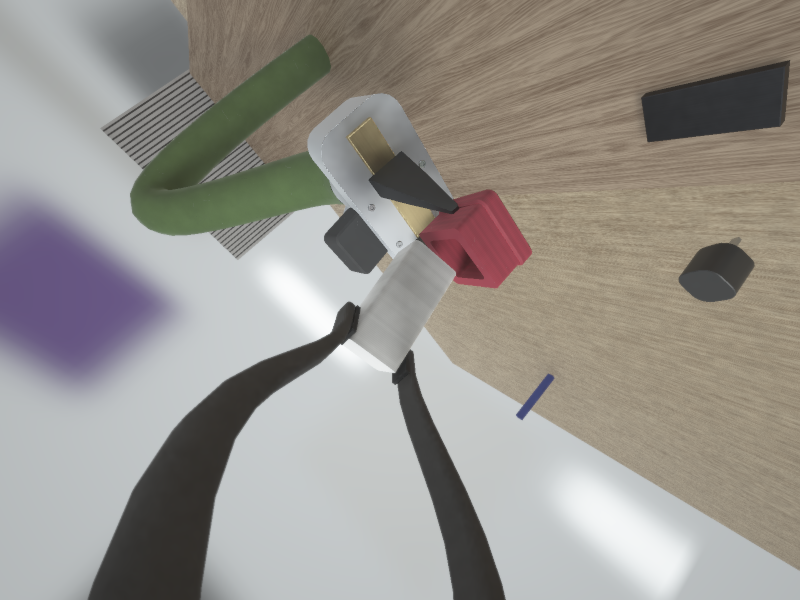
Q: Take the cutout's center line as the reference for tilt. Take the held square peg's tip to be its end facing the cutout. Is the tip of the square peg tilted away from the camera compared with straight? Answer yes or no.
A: yes
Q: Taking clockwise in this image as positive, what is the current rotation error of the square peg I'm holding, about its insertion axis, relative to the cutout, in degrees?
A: -11°
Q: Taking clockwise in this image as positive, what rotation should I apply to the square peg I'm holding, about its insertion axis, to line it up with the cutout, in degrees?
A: +11°
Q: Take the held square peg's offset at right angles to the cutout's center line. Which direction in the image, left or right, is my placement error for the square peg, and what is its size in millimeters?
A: Left, 9.2 mm
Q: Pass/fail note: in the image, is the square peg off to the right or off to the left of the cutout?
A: Off to the left
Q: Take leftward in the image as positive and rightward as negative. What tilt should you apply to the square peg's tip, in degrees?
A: -9°
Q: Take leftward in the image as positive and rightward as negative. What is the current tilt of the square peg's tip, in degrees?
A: 9°
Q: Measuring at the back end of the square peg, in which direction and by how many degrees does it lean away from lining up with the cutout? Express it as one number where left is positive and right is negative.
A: -9°
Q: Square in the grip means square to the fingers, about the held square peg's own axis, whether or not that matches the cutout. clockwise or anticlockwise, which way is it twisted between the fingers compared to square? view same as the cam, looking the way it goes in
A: anticlockwise
